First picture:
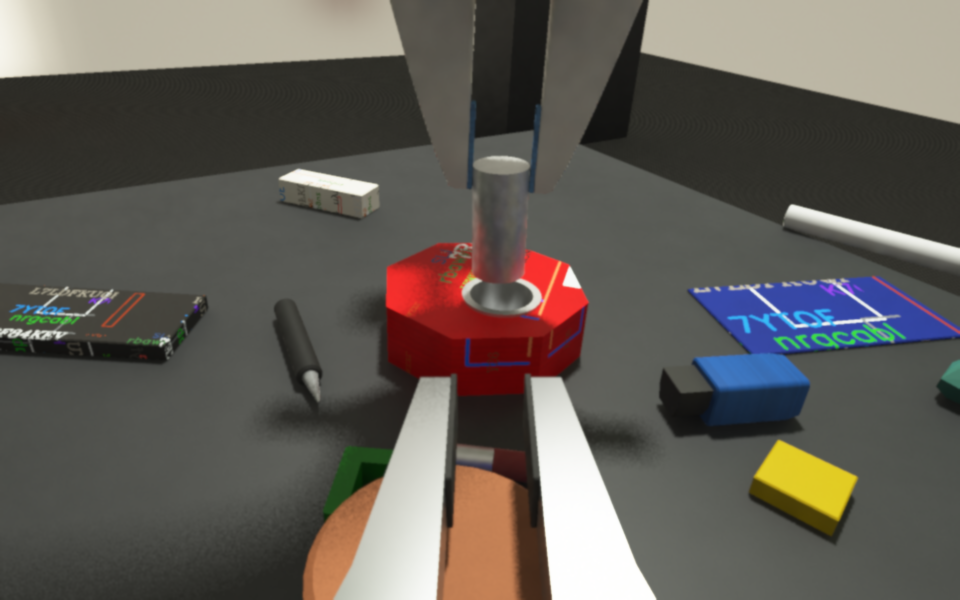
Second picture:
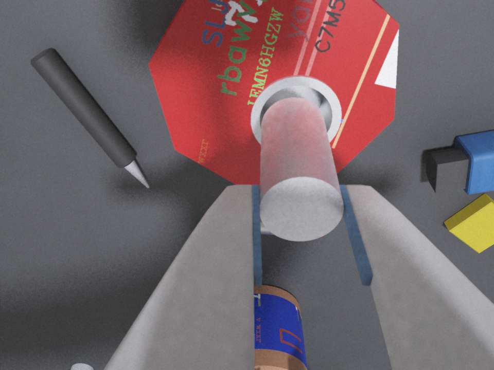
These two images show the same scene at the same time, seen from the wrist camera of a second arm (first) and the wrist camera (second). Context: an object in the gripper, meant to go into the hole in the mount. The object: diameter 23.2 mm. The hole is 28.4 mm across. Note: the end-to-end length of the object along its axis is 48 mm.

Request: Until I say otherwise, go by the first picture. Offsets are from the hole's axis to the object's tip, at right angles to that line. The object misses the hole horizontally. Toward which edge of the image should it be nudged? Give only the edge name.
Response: right

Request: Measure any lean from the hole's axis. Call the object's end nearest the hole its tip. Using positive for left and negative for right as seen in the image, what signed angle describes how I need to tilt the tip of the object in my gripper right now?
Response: 2.1°

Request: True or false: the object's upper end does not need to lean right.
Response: false

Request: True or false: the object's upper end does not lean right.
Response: true

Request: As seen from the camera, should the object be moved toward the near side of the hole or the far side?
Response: near

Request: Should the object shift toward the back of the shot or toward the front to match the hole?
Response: Toward the front

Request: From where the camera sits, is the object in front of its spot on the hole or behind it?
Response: behind
